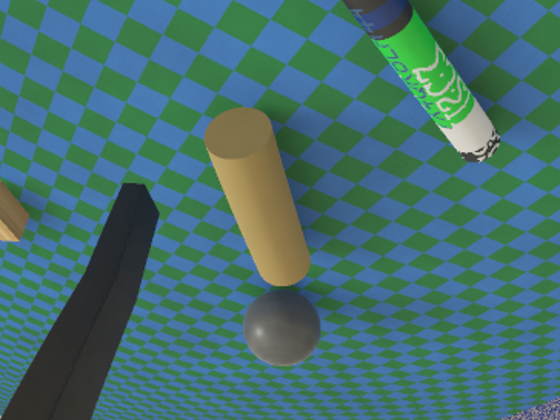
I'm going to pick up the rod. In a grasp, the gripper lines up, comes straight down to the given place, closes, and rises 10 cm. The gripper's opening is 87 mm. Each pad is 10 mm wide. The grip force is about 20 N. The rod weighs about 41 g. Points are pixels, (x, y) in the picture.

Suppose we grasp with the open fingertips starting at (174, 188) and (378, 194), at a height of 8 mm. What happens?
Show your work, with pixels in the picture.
Way in: clear.
The fingers overlap it by 18 mm from their tips.
Width at the pads: 24 mm
Once gripped, the pads press on it head-on.
Weight: about 41 g
Center of mass: (263, 206), 3 mm horizontally from the middle of where it's gripped
The pads can hold that.
Answer: It's held firmly, and lifts cleanly.
